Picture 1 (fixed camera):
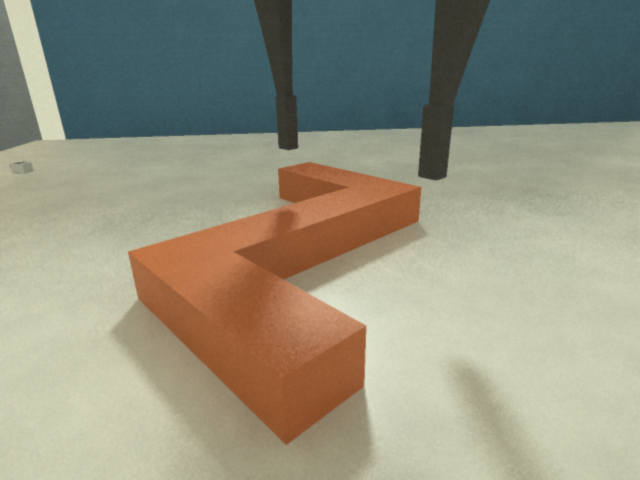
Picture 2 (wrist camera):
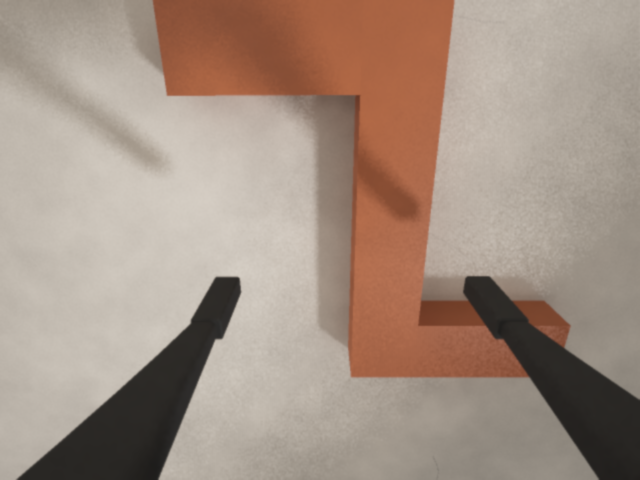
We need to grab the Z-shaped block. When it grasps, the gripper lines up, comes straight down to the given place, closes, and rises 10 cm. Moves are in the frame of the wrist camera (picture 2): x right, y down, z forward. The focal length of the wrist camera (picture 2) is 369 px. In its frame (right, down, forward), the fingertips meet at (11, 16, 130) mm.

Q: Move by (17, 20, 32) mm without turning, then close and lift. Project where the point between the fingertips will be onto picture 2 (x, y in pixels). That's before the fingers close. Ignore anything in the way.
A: (385, 322)

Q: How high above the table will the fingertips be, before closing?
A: 25 mm

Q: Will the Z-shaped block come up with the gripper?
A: No
